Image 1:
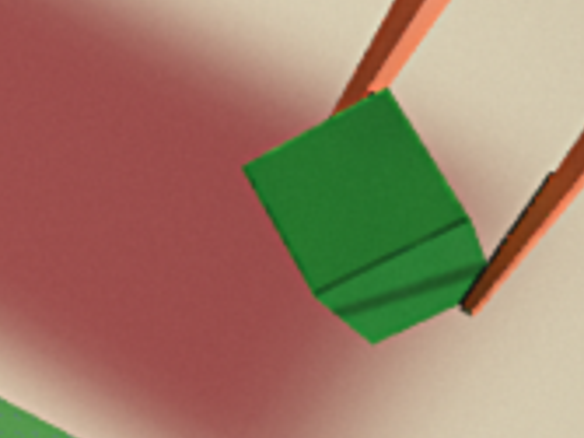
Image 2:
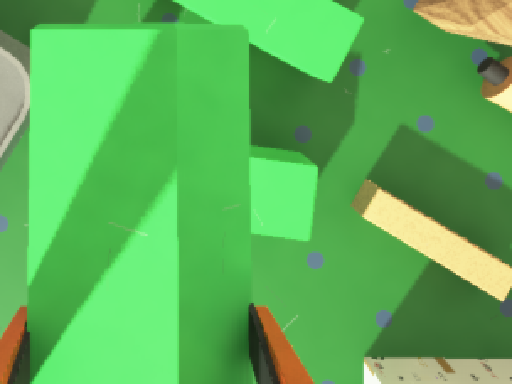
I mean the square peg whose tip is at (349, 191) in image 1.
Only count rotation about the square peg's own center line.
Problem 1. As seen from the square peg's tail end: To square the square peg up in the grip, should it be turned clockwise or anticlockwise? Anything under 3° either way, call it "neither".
clockwise
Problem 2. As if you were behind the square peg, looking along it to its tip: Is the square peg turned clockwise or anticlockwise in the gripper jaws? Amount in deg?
31.1° anticlockwise
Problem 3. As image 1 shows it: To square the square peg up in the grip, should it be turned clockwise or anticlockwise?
anticlockwise
